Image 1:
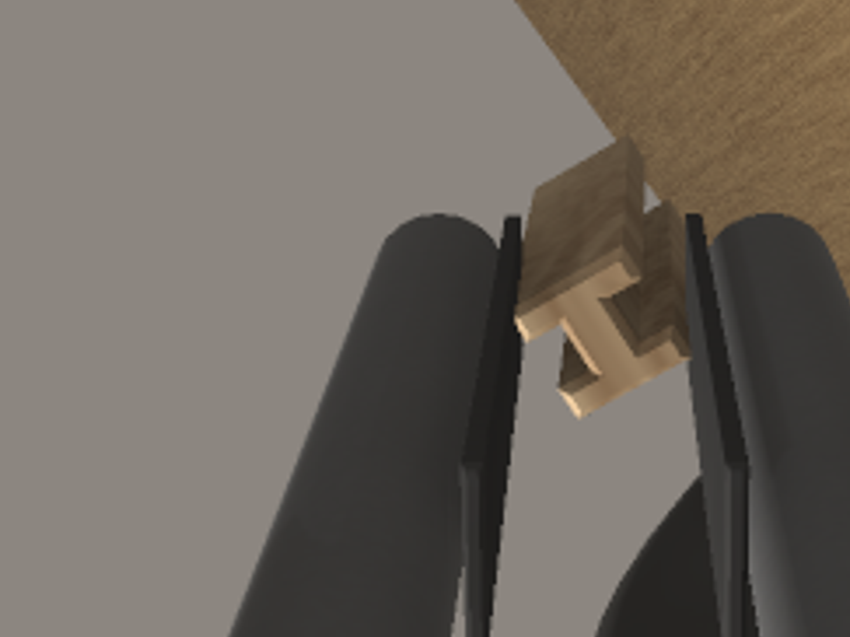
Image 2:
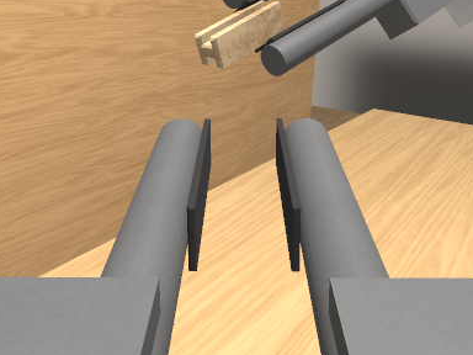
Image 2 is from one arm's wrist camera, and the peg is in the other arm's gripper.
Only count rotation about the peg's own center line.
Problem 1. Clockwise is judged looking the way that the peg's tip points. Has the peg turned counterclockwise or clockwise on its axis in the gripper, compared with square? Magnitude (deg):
31.4° counterclockwise
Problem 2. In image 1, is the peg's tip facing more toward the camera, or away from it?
away
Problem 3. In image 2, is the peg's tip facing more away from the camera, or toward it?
toward
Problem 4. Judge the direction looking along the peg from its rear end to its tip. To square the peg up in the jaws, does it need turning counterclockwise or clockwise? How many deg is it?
31.4° clockwise
